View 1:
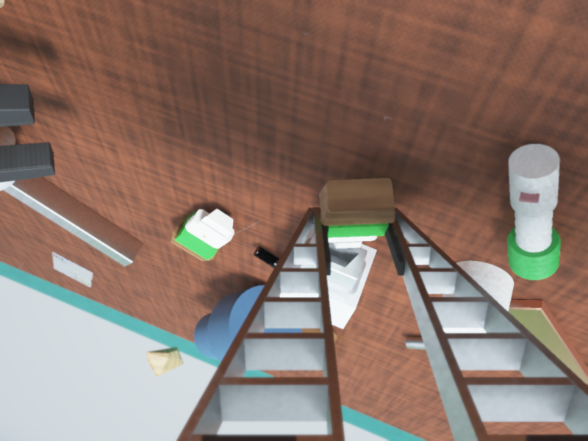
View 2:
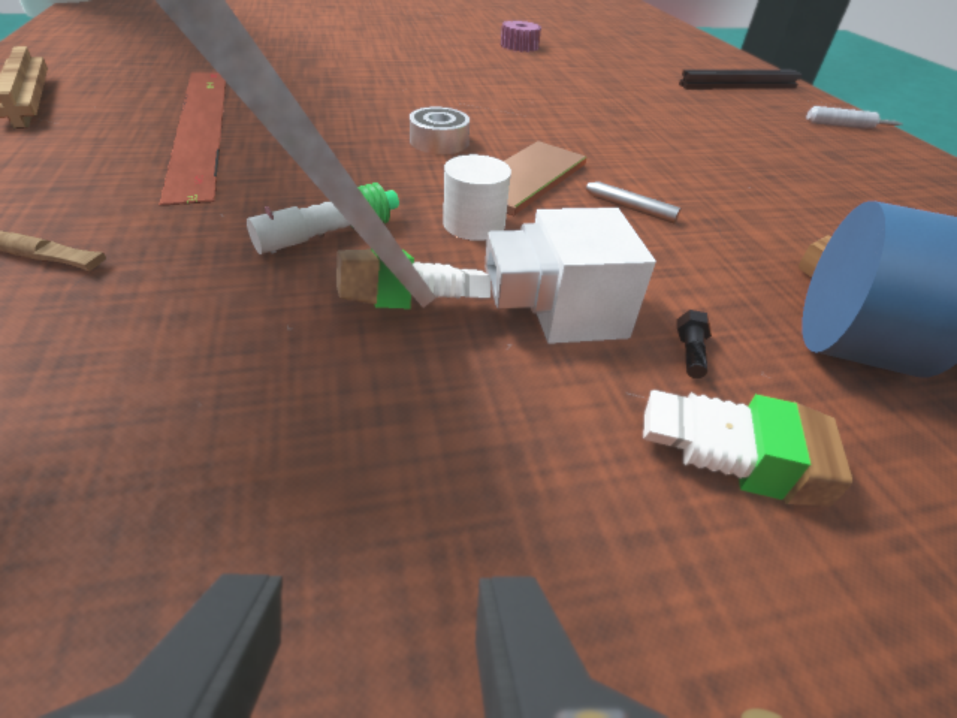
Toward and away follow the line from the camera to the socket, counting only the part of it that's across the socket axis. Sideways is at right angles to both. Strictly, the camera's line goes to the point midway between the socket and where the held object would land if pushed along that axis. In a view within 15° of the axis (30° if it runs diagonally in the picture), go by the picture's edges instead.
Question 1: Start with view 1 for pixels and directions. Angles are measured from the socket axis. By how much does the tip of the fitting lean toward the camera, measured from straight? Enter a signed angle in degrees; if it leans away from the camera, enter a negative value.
-9.5°
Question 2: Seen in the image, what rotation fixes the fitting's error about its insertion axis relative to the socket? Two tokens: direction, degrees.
clockwise 24.8
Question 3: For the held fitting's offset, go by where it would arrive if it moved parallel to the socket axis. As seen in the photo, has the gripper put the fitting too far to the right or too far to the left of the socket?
It has put it too far to the right.
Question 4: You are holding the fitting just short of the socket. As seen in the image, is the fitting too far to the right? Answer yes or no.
Yes
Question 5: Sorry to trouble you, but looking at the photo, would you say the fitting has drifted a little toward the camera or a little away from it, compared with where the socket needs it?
away
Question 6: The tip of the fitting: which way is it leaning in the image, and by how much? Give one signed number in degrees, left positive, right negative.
-2.7°
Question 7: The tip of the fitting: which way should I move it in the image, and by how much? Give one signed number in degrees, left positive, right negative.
2.7°
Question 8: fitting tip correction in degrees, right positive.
-2.7
